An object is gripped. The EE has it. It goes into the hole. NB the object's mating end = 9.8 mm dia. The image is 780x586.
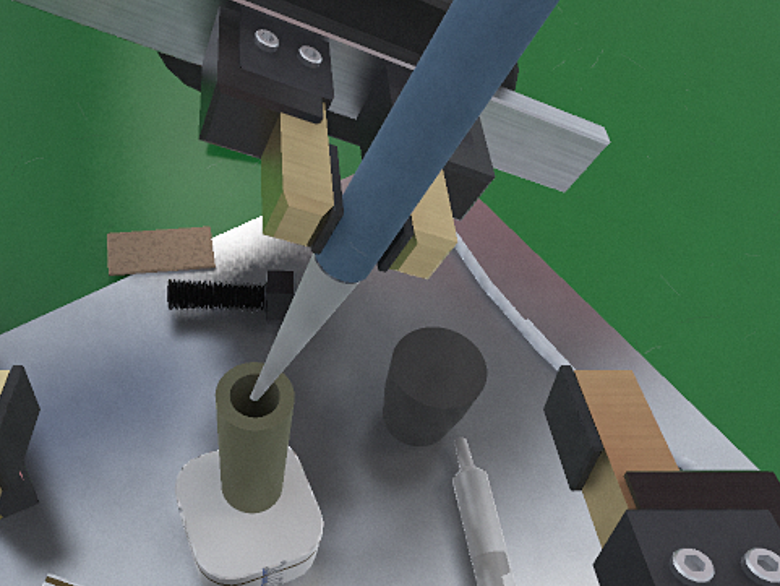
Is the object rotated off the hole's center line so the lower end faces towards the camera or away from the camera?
towards
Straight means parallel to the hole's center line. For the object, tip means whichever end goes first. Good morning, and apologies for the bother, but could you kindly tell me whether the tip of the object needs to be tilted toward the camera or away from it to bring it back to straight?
Away
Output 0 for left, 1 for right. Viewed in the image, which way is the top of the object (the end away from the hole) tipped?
1
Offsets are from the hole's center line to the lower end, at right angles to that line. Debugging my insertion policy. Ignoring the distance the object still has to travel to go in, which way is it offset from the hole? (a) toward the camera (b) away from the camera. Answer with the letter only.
a
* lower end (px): (254, 397)
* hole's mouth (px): (254, 395)
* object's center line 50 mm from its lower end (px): (352, 242)
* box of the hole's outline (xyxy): [229, 374, 280, 417]
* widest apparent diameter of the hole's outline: 50 px
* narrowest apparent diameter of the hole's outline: 43 px
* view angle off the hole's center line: 30 degrees
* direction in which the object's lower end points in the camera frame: [-0.37, 0.48, 0.80]
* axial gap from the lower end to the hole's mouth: 0.8 cm
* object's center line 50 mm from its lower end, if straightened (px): (259, 241)
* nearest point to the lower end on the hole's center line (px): (255, 377)
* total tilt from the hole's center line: 18 degrees
